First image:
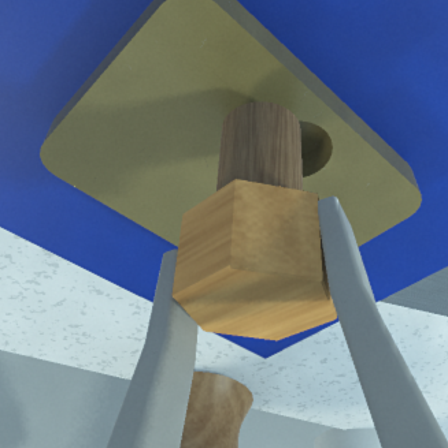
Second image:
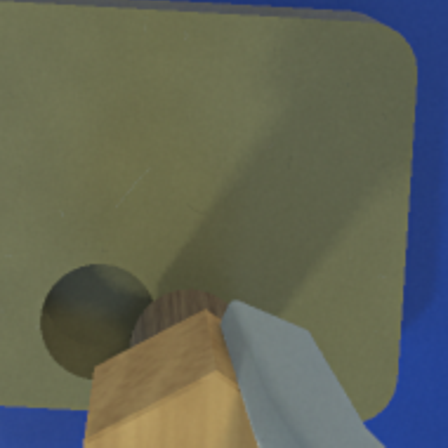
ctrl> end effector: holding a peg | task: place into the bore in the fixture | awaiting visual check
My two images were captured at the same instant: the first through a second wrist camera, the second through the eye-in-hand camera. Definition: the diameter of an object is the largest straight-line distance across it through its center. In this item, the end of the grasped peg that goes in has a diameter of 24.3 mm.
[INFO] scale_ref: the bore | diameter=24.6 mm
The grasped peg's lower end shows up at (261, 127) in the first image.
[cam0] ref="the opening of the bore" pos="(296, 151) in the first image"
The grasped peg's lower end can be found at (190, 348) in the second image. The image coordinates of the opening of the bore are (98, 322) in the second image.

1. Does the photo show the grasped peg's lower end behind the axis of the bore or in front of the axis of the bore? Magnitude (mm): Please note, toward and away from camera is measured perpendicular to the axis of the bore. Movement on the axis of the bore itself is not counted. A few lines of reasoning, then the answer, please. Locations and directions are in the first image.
The first image: tip at (261, 127), bore at (296, 151)
The second image: tip at (190, 348), bore at (98, 322)
Let g be the gap along the axis, d the offset away from the first image's camera, and s the offset to the right in the first image
s ≈ -10.6 mm
In the first image it looks -8.9 mm out along the axis: 0.62 g + 0.78 d + 0.04 s = -8.9
In the second image it looks 5.3 mm out along the axis: 0.46 g - 0.61 d + 0.64 s = 5.3
Solving: g = 5.8 mm, d = -15.5 mm
Final answer: In front, 15.5 mm
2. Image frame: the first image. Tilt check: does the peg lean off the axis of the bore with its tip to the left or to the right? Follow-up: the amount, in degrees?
Right, 3°
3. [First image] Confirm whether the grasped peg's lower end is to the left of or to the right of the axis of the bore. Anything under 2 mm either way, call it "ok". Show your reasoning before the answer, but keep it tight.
Tip at (261, 127), bore at (296, 151)
Gap along the axis ≈ 5.6 mm
Pushed straight in, it lands at (260, 116)
Its miss has a component of 32.4 px to the left
Scale that way ≈ 3.06 px/mm
Offset = 32.4 / 3.06 = 10.6 mm
Final answer: Left
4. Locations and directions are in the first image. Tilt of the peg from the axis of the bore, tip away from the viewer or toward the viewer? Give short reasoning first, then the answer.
Tip at (261, 127)
50 mm back along its center line: (257, 266)
If it were straight, that would be at (266, 248)
The difference has a component of 19.2 px away from the viewer
At about 2.61 px/mm, that's 19.2 / 2.61 = 7.4 mm
Its rear end leans asin(7.4 / 50) = 9° that way, so its tip points toward the viewer
Final answer: Toward
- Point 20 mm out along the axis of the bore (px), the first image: (301, 191)
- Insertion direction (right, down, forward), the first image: [0.00, -0.71, 0.71]
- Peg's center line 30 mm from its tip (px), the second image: (198, 419)
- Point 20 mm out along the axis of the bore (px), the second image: (100, 377)
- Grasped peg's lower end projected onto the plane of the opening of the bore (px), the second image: (187, 333)
